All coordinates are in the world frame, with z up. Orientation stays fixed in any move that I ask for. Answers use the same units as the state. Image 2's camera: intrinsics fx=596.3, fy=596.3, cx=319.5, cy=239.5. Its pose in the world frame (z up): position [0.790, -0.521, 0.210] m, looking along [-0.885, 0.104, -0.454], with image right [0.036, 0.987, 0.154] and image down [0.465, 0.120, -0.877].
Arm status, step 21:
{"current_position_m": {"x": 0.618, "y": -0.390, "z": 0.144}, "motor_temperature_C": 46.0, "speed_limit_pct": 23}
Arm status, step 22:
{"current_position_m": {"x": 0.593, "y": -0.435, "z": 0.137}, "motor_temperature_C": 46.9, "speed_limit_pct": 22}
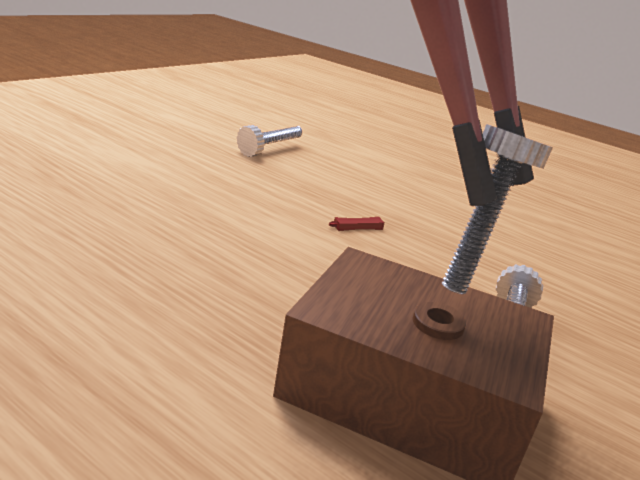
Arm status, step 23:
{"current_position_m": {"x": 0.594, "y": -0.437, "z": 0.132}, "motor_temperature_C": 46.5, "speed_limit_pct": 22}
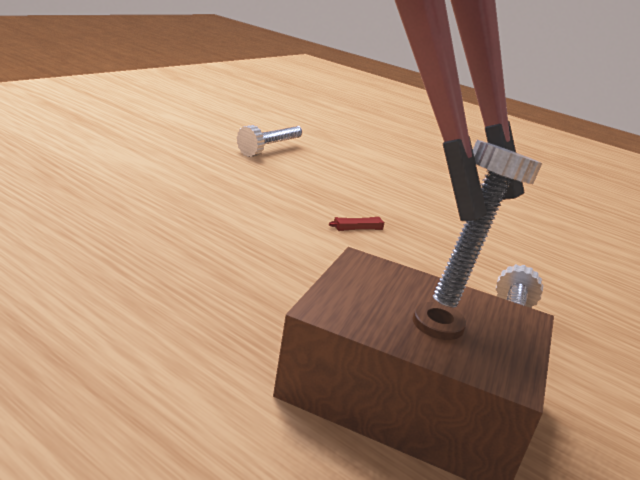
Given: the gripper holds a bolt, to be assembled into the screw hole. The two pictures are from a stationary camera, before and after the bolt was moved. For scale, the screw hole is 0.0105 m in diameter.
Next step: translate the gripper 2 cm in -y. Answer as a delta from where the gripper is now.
{"x": 0.000, "y": -0.020, "z": 0.000}
